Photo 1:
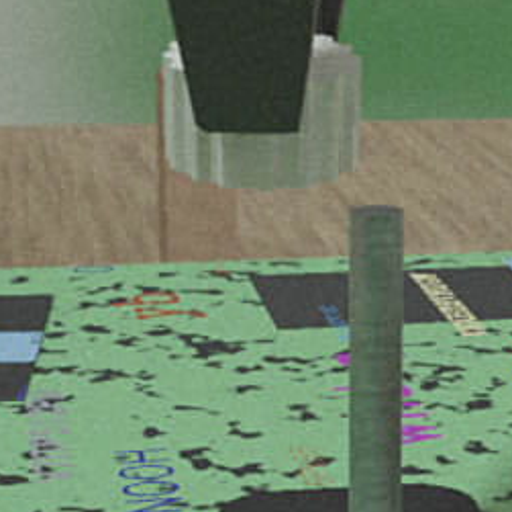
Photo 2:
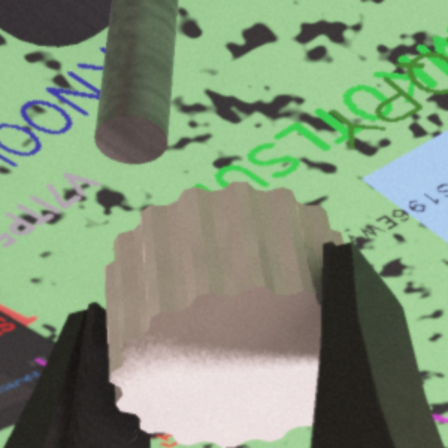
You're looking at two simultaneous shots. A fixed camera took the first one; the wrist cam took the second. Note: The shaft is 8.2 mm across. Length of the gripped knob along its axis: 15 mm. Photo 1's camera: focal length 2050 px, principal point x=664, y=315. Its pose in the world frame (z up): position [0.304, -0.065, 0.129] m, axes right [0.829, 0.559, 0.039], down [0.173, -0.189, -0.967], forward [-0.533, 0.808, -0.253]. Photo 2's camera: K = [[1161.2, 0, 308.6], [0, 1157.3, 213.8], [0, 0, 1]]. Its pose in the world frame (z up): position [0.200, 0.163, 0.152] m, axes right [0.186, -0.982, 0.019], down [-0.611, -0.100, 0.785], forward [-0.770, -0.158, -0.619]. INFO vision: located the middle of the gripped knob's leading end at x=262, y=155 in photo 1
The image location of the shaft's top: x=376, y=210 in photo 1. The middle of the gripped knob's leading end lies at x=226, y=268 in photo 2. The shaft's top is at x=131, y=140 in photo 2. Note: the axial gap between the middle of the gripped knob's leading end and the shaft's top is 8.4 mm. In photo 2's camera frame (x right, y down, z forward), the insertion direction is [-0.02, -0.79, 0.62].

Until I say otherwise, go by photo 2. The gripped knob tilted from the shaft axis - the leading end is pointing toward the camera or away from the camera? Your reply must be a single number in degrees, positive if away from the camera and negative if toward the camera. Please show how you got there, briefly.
Leading end at x=226, y=268
10 mm back along its center line: x=236, y=335
If it were straight, that would be at x=224, y=341
The difference has a component of 6.0 px toward the camera
At about 4.83 px/mm, that's 6.0 / 4.83 = 1.2 mm
Its back end leans asin(1.2 / 10) = 7° that way, so its leading end points away from the camera
Answer: +7
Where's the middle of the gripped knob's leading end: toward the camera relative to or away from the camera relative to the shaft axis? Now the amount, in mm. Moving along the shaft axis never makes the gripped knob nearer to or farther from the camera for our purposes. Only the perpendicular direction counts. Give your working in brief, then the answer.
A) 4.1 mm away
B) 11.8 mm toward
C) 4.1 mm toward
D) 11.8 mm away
Photo 2: leading end at x=226, y=268, shaft at x=131, y=140
Photo 1: leading end at x=262, y=155, shaft at x=376, y=210
Let g be the gap along the axis, d the offset away from photo 2's camera, and s the offset to the right in photo 2
s ≈ 11.7 mm
In photo 2 it looks 13.7 mm out along the axis: 0.75 g + 0.66 d - 0.04 s = 13.7
In photo 1 it looks -16.6 mm across the axis (right is positive): -0.79 d - 0.62 s = -16.6
Solving: g = 8.5 mm, d = 11.8 mm
Answer: D
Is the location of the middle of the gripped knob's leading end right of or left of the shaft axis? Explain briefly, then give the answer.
Leading end at x=226, y=268, shaft at x=131, y=140
Gap along the axis ≈ 8.4 mm
Pushed straight on, it lands at x=228, y=212
Its miss has a component of 101.4 px right
Scale that way ≈ 8.64 px/mm
Offset = 101.4 / 8.64 = 11.7 mm
Answer: Right
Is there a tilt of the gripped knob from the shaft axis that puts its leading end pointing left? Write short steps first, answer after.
Leading end at x=226, y=268
10 mm back along its center line: x=236, y=335
If it were straight, that would be at x=224, y=341
The difference has a component of 11.2 px right
At about 9.03 px/mm, that's 11.2 / 9.03 = 1.2 mm
Its back end leans asin(1.2 / 10) = 7° that way, so its leading end points left
Answer: Yes
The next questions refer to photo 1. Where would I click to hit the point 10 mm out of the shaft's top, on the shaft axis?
x=376, y=144
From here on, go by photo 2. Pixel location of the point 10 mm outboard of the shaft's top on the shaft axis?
x=124, y=210
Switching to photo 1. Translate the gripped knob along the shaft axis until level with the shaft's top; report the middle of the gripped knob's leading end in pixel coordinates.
x=263, y=211
